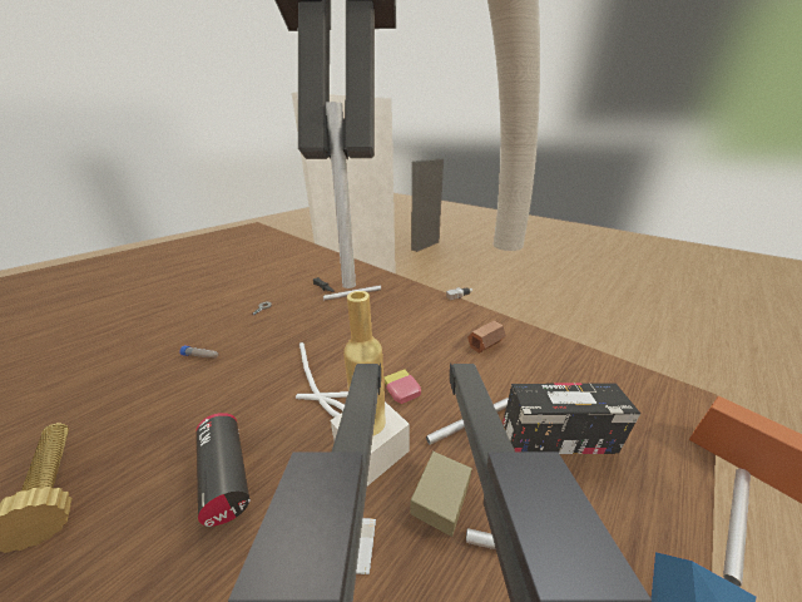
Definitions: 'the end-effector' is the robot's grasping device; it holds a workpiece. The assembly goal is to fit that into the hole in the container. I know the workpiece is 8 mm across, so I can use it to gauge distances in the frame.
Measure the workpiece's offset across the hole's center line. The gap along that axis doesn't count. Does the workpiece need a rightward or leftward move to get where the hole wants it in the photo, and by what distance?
Rightward, 4.8 mm

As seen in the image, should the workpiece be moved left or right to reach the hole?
Right

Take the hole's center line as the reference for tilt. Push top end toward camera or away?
toward
